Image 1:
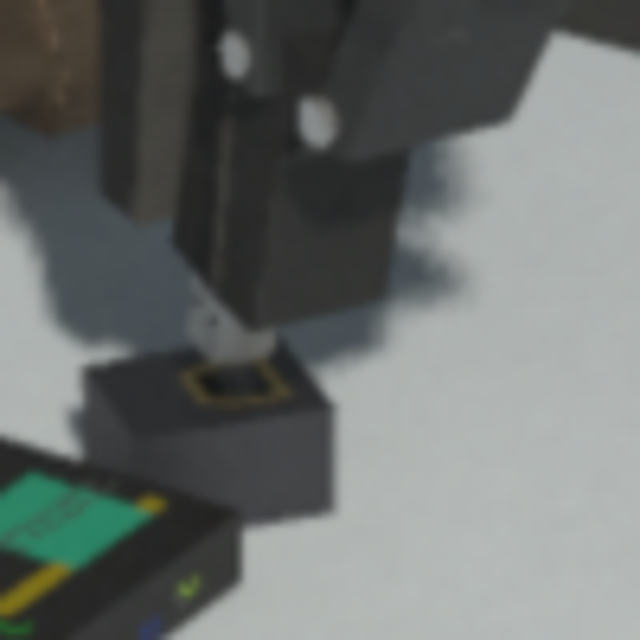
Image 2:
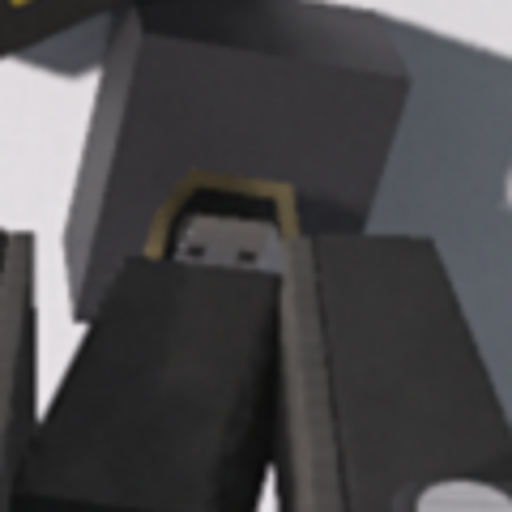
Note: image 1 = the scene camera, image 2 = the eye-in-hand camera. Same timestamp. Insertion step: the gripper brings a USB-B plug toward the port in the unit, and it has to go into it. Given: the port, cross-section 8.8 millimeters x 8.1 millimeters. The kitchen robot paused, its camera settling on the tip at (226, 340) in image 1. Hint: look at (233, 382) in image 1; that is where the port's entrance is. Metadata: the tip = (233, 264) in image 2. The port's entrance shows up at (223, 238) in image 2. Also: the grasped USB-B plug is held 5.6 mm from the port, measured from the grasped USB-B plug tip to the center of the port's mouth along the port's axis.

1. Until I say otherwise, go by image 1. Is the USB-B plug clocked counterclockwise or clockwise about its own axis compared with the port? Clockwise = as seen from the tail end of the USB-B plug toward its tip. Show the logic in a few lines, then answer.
Across its tip, its midline runs from (199, 348) to (254, 331)
Matched to the port, that would run from (196, 344) to (257, 336)
So it's rolled about 12° counterclockwise
=> Counterclockwise
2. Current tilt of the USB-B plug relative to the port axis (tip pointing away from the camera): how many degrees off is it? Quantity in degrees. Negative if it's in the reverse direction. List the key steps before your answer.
If it were straight, the USB-B plug would be seen about 64° from end-on
It's seen about 48° from end-on
Its tail end leans 64 - 48 = 16° toward the camera, so its tip points away from the camera
=> +16
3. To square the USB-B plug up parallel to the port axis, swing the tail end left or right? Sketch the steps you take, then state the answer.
Tip at (226, 340)
10 mm back along its center line: (238, 273)
If it were straight, that would be at (226, 259)
The difference has a component of 12.0 px right
At about 8.96 px/mm, that's 12.0 / 8.96 = 1.3 mm
Its tail end leans asin(1.3 / 10) = 7° that way, so its tip points left
=> Left
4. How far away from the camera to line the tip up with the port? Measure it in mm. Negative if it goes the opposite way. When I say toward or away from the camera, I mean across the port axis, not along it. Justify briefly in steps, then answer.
Image 1: tip at (226, 340), port at (233, 382)
Image 2: tip at (233, 264), port at (223, 238)
Let g be the gap along the axis, d the offset away from image 1's camera, and s the offset to the right in image 1
s ≈ -0.7 mm
In image 1 it looks 4.8 mm out along the axis: 0.89 g + 0.45 d = 4.8
In image 2 it looks 0.1 mm across the axis (right is positive): 0.68 d - 0.73 s = 0.1
Solving: g = 5.7 mm, d = -0.6 mm
=> +0.6
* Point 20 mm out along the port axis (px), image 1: (232, 221)
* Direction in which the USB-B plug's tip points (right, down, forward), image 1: [-0.12, 0.63, 0.76]
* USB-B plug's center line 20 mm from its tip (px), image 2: (178, 405)
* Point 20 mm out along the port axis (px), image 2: (264, 382)
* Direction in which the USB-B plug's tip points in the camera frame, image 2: [0.26, -0.46, 0.85]
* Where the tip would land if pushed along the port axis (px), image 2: (222, 228)
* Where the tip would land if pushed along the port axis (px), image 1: (226, 385)
